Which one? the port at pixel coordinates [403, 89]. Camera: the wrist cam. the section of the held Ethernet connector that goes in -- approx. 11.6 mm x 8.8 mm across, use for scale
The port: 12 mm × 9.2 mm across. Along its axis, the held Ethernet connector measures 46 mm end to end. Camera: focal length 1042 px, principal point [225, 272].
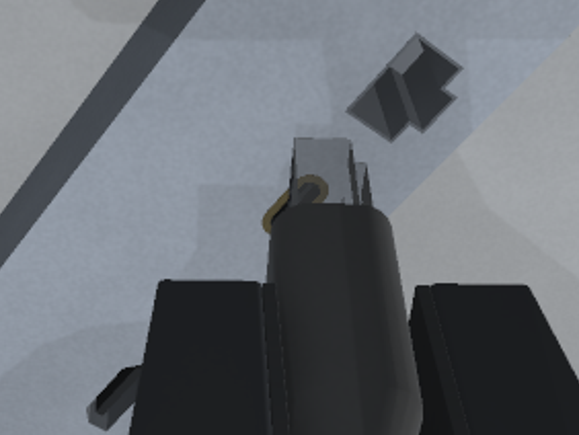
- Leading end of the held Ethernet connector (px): [317, 176]
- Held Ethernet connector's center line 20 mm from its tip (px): [329, 294]
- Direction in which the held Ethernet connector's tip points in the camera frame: [0.00, -0.69, 0.72]
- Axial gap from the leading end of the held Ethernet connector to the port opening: 7.2 mm
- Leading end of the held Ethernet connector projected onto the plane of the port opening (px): [311, 145]
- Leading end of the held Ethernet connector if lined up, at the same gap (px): [414, 119]
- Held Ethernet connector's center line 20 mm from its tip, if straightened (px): [337, 278]

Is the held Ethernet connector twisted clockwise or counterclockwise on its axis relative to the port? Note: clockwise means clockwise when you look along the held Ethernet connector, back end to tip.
Counterclockwise

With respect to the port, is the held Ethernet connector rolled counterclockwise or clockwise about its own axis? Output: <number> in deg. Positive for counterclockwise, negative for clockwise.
34.9

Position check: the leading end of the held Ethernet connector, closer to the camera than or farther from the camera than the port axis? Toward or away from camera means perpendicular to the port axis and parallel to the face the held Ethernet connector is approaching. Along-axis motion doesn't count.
Farther

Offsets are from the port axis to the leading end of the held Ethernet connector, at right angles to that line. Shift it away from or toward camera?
Toward

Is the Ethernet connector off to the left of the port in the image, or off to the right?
It's off to the left.

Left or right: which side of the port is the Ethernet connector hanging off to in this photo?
left

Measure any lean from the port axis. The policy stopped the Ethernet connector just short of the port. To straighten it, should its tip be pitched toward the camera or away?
Its tip should be pitched away from the camera.

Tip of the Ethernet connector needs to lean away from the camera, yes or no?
Yes

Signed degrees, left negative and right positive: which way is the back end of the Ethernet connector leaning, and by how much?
-4.0°

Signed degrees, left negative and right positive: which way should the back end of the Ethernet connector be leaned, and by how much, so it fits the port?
+4.0°
